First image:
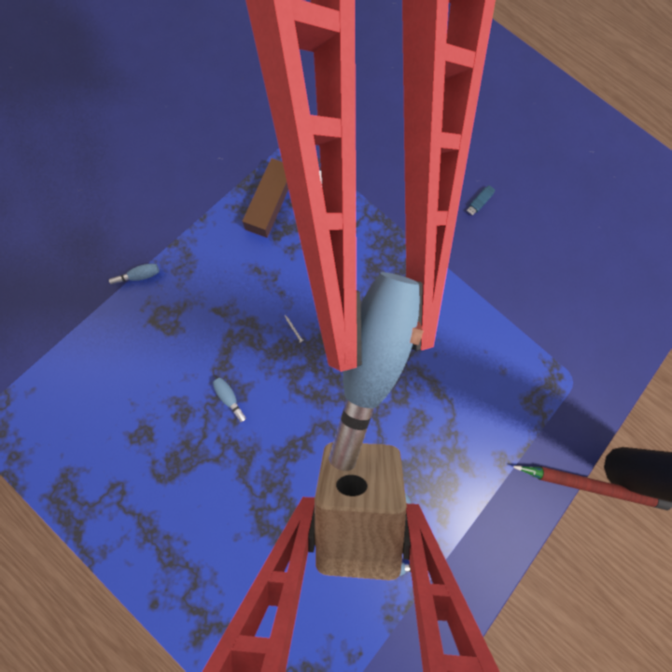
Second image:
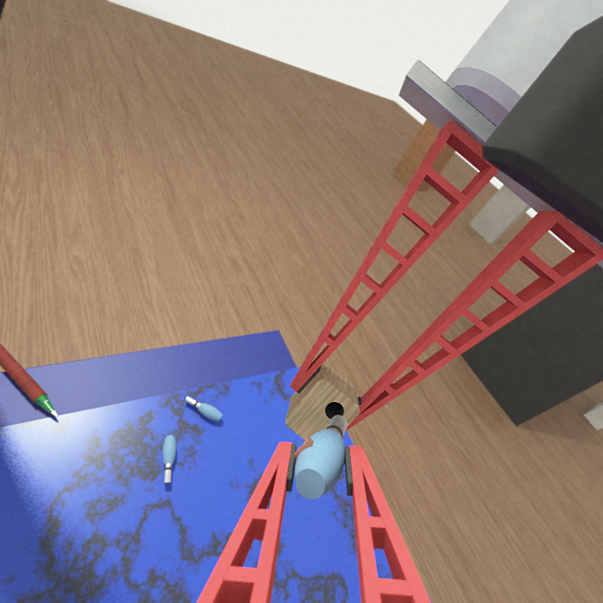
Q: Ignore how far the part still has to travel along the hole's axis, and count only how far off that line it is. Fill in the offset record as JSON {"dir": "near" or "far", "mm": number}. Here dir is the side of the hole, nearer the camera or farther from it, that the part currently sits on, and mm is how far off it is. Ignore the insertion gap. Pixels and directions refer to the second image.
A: {"dir": "far", "mm": 2.0}
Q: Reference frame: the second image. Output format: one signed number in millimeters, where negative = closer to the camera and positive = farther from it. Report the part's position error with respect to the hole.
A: 2.0
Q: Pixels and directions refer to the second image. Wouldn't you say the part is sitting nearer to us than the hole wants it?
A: No
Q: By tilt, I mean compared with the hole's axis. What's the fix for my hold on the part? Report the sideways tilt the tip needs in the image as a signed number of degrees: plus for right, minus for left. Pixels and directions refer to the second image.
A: -11.0°
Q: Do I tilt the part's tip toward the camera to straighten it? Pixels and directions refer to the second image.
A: Yes.
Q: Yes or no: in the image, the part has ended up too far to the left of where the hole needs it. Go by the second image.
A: No
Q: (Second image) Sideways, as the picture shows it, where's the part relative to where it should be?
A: Too far right
